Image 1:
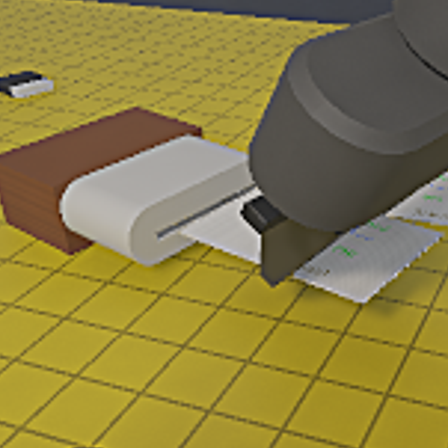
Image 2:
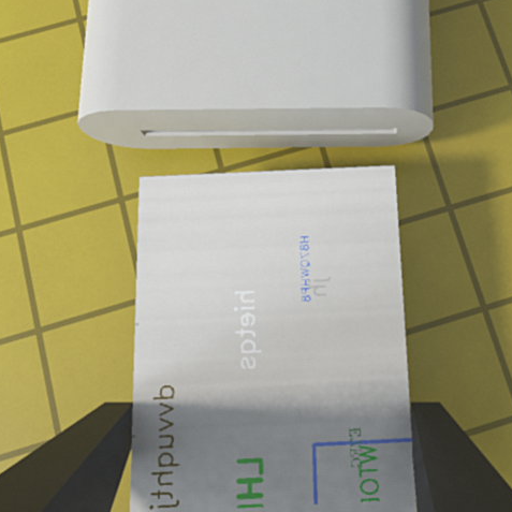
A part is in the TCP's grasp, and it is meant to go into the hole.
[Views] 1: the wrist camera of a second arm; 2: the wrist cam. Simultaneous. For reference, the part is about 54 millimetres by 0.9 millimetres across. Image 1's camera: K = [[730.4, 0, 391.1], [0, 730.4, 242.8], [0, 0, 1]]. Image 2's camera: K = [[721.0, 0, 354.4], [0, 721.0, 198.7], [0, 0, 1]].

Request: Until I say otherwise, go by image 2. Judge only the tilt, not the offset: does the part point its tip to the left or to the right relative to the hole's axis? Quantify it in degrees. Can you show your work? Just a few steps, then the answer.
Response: Tip at [267, 171]
50 mm back along its center line: [271, 416]
If it were straight, that would be at [262, 416]
The difference has a component of 9.5 px to the right
At about 5.16 px/mm, that's 9.5 / 5.16 = 1.8 mm
Its tail end leans asin(1.8 / 50) = 2° that way, so its tip points to the left
=> Left, 2°

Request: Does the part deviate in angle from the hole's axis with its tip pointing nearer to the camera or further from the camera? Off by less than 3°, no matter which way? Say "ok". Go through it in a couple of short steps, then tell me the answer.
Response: If it were straight, the part would be seen about 74° from end-on
It's seen about 73° from end-on
Its tail end leans 74 - 73 = 1° nearer to the camera, so its tip points further from the camera
=> ok

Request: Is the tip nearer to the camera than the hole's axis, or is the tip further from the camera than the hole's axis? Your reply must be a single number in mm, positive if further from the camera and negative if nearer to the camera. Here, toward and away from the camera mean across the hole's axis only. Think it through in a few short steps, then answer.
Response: Image 2: tip at [267, 171], hole at [269, 132]
Image 1: tip at [228, 205], hole at [211, 209]
Let g be the gap along the axis, d the offset away from image 2's camera, and s the offset to the right in image 2
s ≈ -0.2 mm
In image 2 it looks 8.3 mm out along the axis: 0.94 g + 0.33 d = 8.3
In image 1 it looks -4.3 mm across the axis (down is positive): 0.85 d - 0.53 s = -4.3
Solving: g = 10.6 mm, d = -5.2 mm
=> -5.2
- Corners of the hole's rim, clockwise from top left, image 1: [158, 234], [257, 183], [257, 188], [158, 239]
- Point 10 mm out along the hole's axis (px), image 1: [227, 216]
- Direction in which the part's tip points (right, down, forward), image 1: [-0.84, -0.28, 0.47]
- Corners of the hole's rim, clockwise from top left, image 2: [143, 131], [393, 129], [393, 132], [147, 135]
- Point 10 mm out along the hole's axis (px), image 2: [268, 175]
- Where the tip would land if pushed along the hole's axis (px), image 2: [268, 123]
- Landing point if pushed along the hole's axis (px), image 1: [210, 198]

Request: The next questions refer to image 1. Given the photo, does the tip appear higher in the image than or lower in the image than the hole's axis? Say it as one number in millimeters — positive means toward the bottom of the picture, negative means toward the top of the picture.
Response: -4.4

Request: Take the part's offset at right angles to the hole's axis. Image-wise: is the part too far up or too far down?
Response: Too far up
